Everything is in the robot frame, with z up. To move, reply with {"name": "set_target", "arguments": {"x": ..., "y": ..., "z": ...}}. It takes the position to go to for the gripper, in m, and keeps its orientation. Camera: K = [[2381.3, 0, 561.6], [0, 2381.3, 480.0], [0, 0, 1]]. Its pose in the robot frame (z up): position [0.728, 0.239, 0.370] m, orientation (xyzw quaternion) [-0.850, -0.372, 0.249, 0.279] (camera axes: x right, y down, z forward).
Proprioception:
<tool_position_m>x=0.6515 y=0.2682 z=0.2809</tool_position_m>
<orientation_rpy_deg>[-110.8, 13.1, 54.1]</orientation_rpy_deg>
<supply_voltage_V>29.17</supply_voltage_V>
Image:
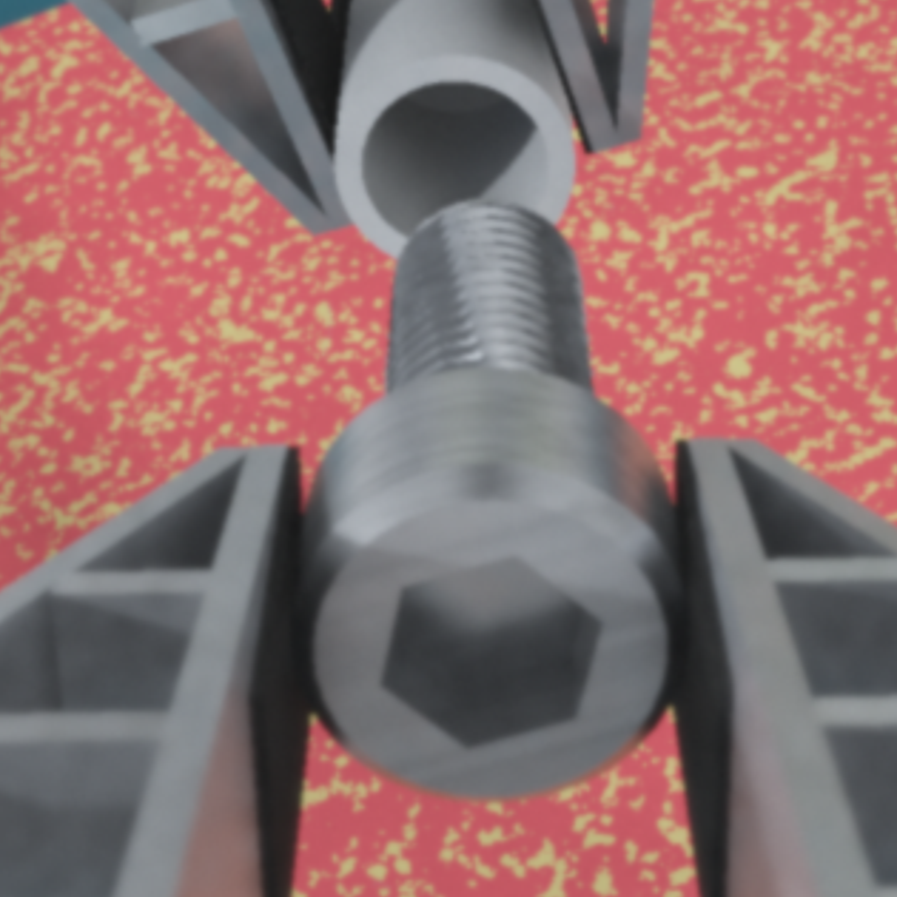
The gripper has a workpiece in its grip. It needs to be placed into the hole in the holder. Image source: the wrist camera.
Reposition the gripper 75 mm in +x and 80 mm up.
{"name": "set_target", "arguments": {"x": 0.7265, "y": 0.2682, "z": 0.3609}}
